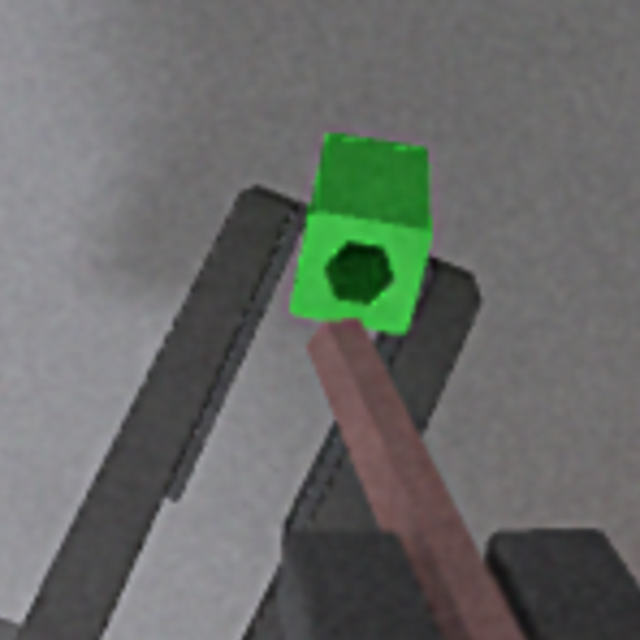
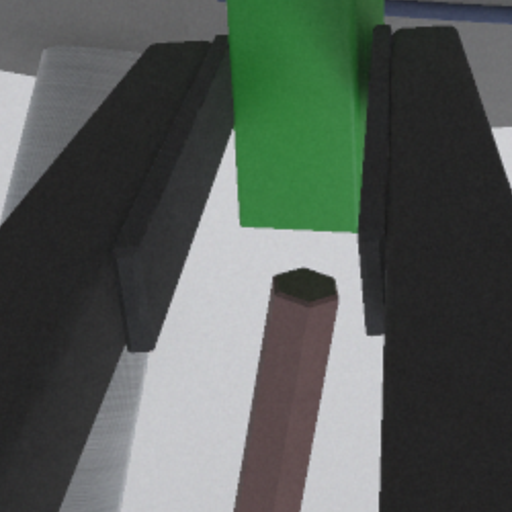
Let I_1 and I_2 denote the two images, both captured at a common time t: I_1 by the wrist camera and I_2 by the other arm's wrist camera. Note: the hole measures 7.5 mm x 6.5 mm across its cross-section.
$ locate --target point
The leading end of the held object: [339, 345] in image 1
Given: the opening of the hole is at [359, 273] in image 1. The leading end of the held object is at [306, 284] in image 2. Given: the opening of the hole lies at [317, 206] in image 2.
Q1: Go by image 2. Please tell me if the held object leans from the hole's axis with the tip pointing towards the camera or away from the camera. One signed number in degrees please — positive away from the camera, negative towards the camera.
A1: -5
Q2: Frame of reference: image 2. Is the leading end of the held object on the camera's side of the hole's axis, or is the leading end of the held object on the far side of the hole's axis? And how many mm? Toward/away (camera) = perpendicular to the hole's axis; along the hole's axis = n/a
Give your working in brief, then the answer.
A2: Image 2: tip at [306, 284], hole at [317, 206]
Image 1: tip at [339, 345], hole at [359, 273]
Let g be the gap along the axis, d the offset away from image 2's camera, and s the offset to the right in image 2
s ≈ -1.4 mm
In image 2 it looks 7.2 mm out along the axis: 0.93 g - 0.37 d = 7.2
In image 1 it looks 7.4 mm out along the axis: 0.33 g - 0.84 d - 0.43 s = 7.4
Solving: g = 5.4 mm, d = -6.0 mm
Answer: camera's side, 6.0 mm
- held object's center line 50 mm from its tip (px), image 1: [458, 604]
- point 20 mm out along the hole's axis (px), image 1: [353, 346]
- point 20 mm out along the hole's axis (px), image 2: [326, 388]
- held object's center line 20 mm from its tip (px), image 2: [275, 462]
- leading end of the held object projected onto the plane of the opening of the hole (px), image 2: [304, 231]
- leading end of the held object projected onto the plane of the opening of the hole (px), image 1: [341, 326]
